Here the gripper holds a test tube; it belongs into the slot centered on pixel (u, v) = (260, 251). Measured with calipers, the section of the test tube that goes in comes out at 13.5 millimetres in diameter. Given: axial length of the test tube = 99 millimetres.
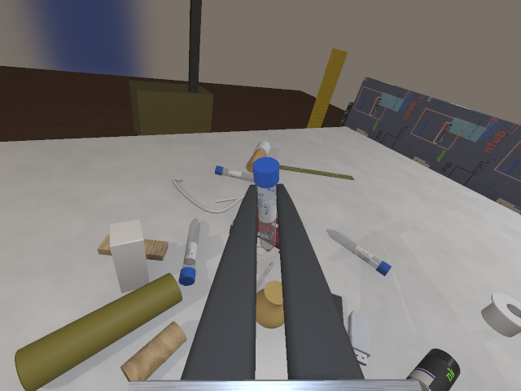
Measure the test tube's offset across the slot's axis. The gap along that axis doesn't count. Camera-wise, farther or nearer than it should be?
Nearer
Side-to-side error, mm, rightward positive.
7 mm
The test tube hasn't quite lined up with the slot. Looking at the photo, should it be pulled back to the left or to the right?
It should be pulled back to the left.
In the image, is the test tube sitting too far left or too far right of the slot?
Right
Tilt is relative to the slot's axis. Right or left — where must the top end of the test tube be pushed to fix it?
It must be pushed to the right.
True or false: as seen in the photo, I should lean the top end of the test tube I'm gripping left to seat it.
False
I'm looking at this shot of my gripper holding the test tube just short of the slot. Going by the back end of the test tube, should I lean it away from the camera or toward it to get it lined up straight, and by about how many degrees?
Away from the camera, 12.8°
